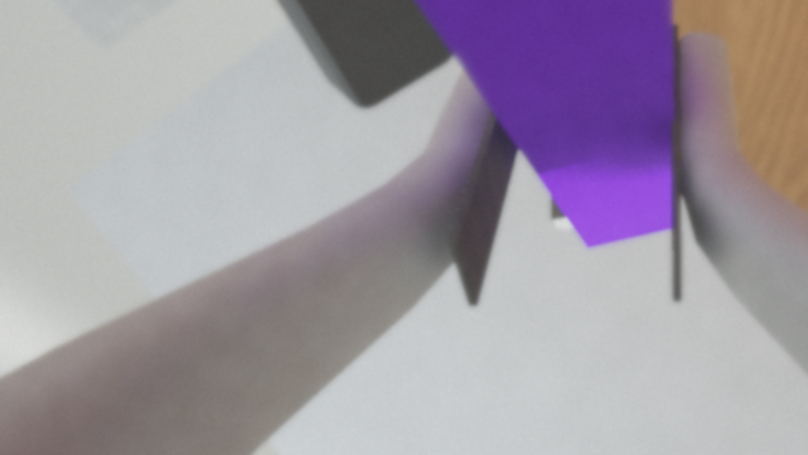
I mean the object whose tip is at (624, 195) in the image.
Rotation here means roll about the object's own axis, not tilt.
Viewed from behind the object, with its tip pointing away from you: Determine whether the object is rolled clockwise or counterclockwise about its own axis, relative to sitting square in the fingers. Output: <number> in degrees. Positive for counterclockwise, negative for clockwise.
12

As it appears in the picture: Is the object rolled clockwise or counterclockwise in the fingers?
counterclockwise

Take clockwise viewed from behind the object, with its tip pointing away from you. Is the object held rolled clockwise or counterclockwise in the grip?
counterclockwise
